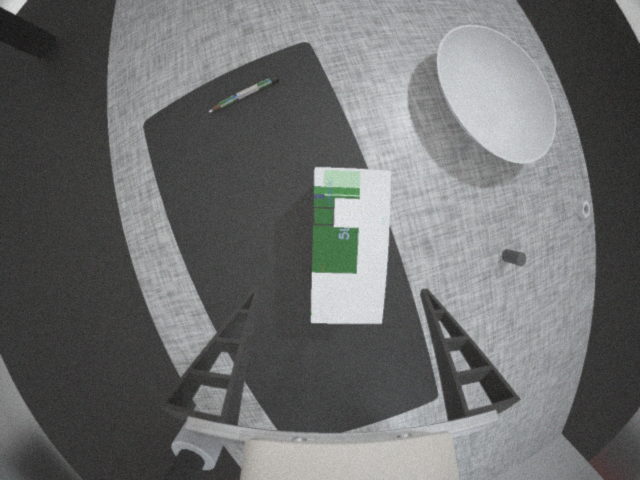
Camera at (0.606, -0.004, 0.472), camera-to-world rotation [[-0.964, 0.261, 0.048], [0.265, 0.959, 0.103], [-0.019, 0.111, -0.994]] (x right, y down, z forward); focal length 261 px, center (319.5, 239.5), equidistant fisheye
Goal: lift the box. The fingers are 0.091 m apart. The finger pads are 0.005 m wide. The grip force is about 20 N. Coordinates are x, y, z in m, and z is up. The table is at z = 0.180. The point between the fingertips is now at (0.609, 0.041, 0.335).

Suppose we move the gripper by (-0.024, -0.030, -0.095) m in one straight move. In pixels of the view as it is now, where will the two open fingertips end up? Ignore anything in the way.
(301, 220) and (401, 221)

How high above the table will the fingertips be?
0.061 m

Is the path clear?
Yes.
